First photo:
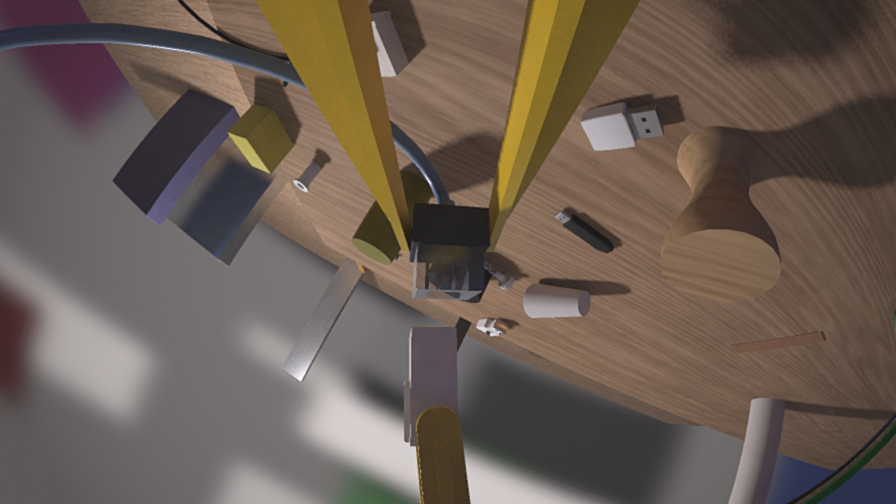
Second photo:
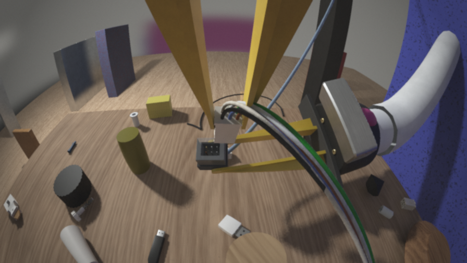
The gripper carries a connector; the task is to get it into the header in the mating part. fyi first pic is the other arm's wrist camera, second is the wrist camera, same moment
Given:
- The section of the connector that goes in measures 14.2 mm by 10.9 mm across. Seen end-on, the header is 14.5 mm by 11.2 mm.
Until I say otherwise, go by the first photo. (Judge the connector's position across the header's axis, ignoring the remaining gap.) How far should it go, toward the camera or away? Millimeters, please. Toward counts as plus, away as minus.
-12 mm
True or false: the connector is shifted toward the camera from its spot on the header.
True
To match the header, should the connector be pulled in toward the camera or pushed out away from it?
Pushed out
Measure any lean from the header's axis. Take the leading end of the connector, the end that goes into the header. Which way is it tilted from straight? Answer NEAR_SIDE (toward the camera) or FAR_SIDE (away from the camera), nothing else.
FAR_SIDE
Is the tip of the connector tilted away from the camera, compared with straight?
Yes
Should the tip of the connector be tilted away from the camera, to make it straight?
No
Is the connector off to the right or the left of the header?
It's off to the left.
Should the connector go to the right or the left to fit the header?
It should go to the right.
